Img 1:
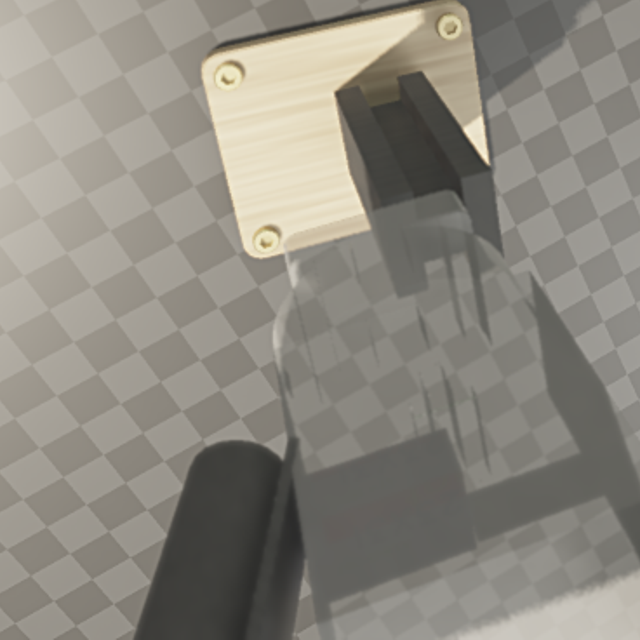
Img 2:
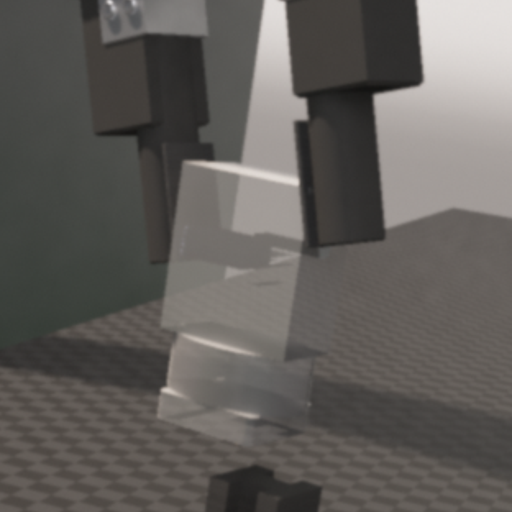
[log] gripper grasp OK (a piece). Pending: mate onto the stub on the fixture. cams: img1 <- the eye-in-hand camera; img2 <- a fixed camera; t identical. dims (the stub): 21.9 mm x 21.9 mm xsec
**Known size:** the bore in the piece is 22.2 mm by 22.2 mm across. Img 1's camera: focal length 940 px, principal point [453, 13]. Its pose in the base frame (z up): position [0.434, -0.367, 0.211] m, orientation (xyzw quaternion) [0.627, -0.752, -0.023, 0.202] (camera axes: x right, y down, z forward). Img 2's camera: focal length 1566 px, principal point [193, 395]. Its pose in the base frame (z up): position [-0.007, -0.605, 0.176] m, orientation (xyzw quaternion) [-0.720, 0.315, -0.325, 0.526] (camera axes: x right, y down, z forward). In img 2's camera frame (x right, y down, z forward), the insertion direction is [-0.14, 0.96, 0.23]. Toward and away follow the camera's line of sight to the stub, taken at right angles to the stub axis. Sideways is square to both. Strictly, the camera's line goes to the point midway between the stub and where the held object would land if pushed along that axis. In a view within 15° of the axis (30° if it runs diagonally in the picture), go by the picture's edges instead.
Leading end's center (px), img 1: [385, 285]
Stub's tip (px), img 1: [444, 235]
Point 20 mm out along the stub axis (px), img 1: [476, 294]
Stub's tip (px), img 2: [266, 481]
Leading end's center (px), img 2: [232, 425]
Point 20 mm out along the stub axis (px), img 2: [277, 409]
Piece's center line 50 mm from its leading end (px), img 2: [259, 243]
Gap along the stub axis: 11.7 mm
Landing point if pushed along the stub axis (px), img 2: [226, 466]
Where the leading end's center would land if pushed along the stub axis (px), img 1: [372, 251]
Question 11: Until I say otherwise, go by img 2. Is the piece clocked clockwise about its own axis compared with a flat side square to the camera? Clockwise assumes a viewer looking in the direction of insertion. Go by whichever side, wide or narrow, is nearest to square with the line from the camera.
Yes
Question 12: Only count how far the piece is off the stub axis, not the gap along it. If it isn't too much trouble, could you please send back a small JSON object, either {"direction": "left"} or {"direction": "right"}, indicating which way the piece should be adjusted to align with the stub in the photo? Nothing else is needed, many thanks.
{"direction": "right"}
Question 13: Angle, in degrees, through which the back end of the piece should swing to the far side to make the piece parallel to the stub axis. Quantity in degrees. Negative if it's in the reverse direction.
0.0
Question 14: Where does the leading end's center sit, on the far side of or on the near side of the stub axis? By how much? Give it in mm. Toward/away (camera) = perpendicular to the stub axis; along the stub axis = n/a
Far side, 8.2 mm
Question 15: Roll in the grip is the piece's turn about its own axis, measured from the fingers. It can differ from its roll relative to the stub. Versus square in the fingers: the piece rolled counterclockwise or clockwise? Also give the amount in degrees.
Counterclockwise, 9.1°
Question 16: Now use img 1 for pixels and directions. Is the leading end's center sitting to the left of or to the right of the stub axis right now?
Left
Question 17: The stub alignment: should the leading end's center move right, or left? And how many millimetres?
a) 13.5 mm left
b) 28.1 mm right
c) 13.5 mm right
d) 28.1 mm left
c
